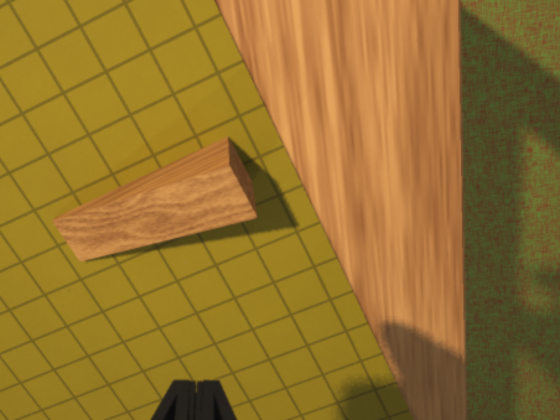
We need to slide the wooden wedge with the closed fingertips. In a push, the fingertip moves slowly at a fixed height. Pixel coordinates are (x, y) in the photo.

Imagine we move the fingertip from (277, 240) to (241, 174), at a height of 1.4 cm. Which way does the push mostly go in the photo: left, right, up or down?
up

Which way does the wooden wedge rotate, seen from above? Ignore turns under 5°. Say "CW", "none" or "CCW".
CCW
